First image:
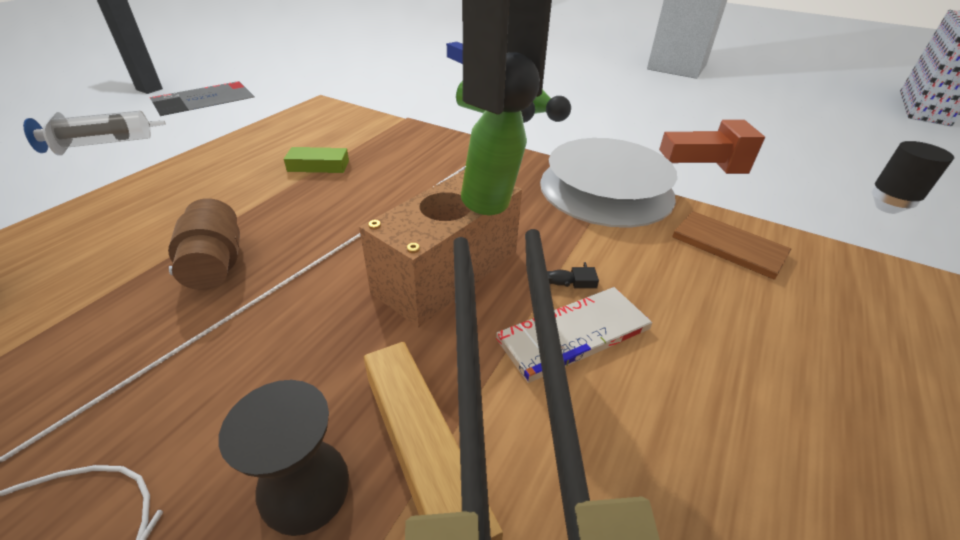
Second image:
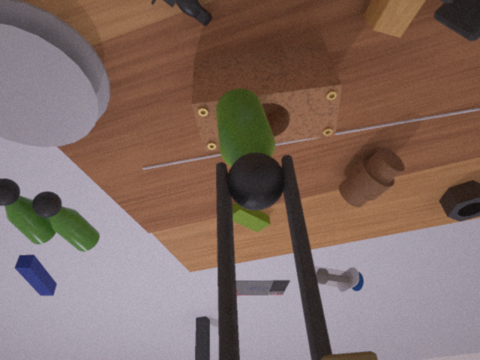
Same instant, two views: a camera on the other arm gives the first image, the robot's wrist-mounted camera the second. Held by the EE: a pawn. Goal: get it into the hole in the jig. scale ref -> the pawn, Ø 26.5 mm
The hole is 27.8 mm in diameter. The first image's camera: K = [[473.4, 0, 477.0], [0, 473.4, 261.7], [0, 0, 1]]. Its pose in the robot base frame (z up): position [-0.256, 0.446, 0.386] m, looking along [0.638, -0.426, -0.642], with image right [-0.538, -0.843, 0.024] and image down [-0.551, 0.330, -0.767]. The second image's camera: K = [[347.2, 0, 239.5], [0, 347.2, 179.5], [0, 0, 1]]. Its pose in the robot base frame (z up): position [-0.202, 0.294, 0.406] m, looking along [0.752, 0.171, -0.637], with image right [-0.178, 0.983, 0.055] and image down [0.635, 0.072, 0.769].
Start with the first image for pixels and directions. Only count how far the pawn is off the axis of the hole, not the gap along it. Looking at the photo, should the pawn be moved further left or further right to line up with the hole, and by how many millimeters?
Further left, 21.1 mm
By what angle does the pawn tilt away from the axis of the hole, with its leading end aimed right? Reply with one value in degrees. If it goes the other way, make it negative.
-7
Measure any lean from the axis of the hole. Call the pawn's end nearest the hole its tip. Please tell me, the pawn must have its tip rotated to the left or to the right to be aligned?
To the right.
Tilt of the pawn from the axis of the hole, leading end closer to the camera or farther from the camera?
farther
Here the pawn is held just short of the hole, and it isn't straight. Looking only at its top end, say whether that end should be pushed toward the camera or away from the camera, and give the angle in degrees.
Away from the camera, 13°
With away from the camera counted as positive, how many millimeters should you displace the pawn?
-2.2 mm
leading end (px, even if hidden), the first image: (485, 197)
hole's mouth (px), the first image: (445, 206)
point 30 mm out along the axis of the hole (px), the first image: (444, 154)
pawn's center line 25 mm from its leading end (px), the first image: (493, 161)
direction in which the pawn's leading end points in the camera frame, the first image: [-0.15, 0.60, 0.78]
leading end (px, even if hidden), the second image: (239, 110)
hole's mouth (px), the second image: (267, 121)
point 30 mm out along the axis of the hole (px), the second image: (272, 157)
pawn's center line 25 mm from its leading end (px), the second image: (244, 131)
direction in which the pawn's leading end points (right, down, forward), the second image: [-0.11, -0.59, 0.80]
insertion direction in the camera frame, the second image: [-0.05, -0.77, 0.64]
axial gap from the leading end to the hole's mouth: 4.2 mm
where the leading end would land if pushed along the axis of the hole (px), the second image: (238, 106)
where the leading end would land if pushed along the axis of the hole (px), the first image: (485, 204)
